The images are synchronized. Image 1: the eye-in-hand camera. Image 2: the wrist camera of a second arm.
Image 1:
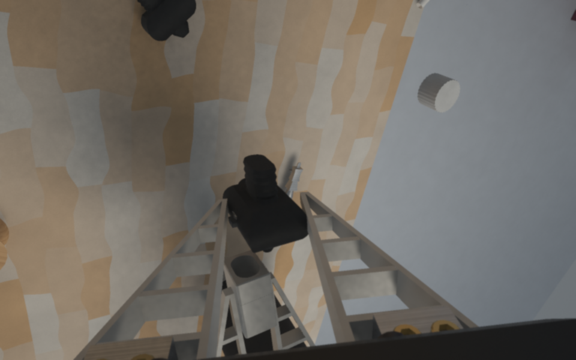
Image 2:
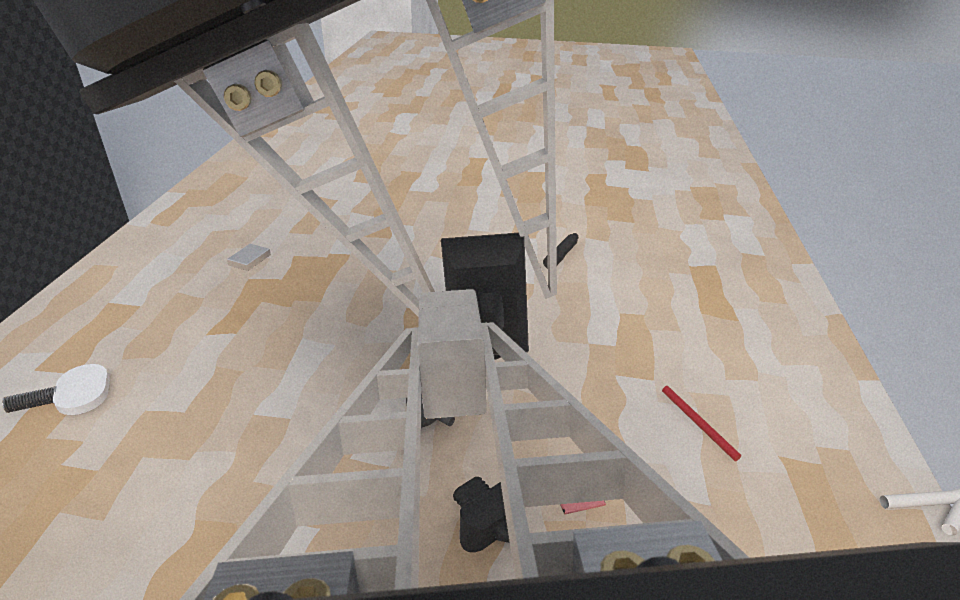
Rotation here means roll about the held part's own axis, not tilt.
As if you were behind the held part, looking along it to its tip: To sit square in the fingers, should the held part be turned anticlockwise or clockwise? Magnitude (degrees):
Clockwise, 18°
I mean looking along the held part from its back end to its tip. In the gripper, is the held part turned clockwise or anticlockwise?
Anticlockwise
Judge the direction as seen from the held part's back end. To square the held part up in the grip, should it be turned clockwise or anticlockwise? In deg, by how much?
Clockwise, 18°
